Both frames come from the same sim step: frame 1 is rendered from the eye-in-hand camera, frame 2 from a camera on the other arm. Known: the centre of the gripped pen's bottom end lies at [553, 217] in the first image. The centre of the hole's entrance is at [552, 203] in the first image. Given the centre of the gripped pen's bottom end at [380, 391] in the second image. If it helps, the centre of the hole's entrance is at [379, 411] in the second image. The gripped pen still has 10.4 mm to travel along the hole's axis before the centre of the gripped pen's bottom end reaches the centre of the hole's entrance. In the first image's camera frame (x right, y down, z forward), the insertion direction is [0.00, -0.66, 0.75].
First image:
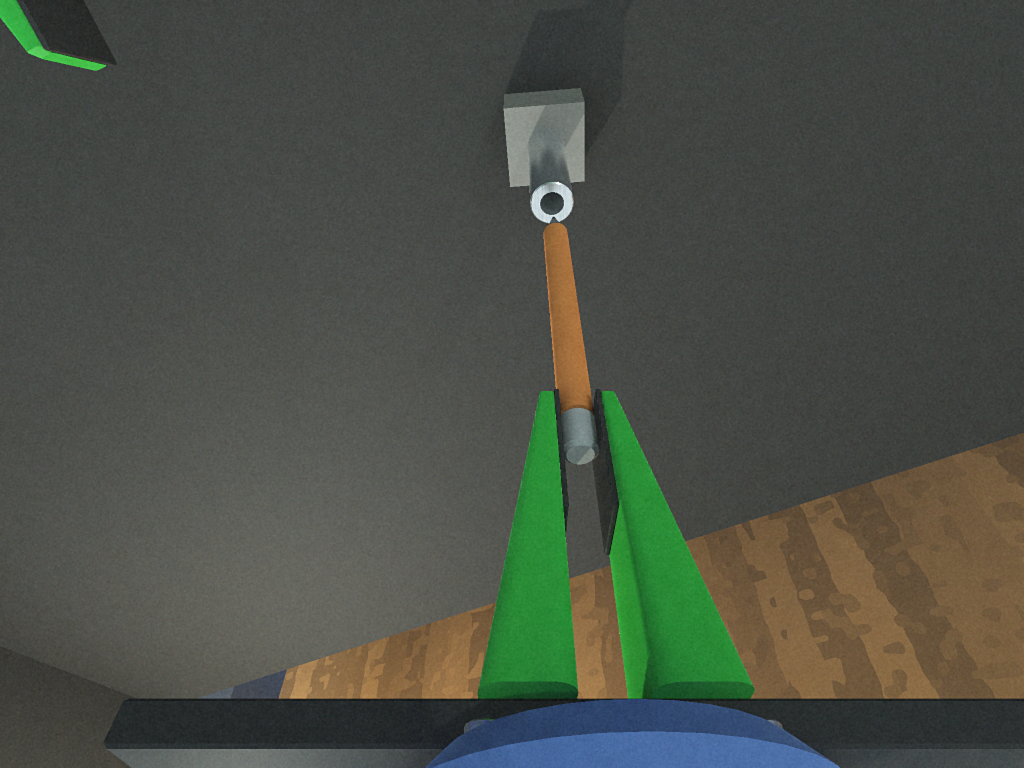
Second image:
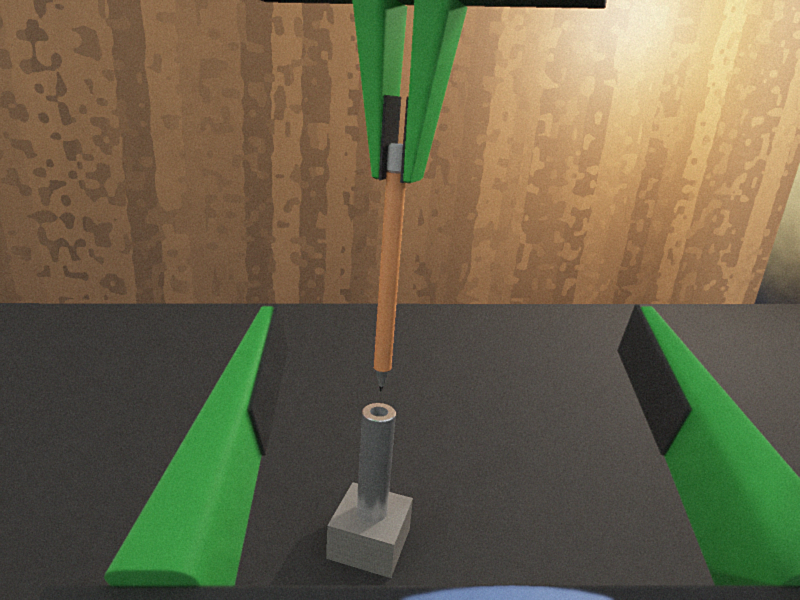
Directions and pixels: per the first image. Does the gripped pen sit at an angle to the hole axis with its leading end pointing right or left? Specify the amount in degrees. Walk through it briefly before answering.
Leading end at [553, 217]
50 mm back along its center line: [562, 299]
If it were straight, that would be at [562, 298]
The difference has a component of 0.2 px right
At about 3.67 px/mm, that's 0.2 / 3.67 = 0.1 mm
Its back end leans asin(0.1 / 50) = 0° that way
Final answer: 0°
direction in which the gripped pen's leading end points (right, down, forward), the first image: [0.00, -0.66, 0.75]
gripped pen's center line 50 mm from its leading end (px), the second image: [388, 285]
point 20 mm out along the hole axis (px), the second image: [382, 372]
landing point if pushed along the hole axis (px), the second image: [379, 411]
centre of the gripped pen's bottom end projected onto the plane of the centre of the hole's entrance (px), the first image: [552, 204]
